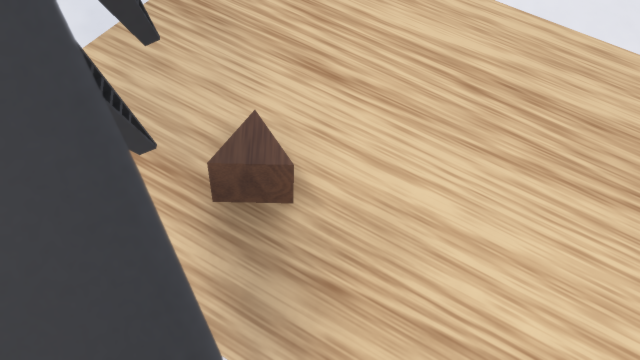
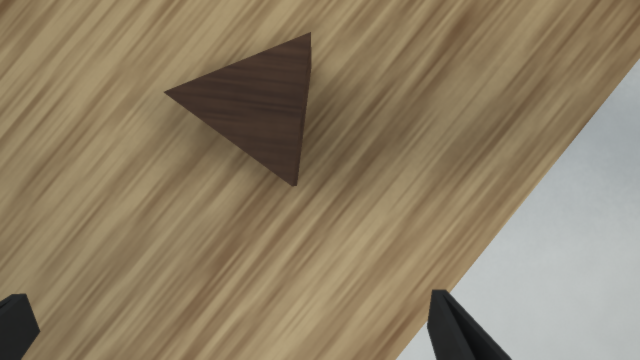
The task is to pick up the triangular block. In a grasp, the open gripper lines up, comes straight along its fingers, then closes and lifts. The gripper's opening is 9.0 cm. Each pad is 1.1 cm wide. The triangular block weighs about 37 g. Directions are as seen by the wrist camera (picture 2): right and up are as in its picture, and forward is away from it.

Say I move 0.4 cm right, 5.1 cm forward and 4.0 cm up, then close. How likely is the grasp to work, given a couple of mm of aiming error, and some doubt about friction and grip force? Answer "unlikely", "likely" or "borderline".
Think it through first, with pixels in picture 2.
Open fingertips: (146, 151) and (401, 150)
Their height above the table: 4.8 cm
Way in: clear.
Between the pads: nothing. They close 0.4 cm short of it.
Answer: unlikely

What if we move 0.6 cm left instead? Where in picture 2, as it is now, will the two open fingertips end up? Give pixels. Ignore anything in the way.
(8, 313) and (404, 308)

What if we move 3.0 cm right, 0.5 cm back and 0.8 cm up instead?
(154, 283) and (573, 279)

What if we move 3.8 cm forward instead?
(116, 274) and (397, 271)
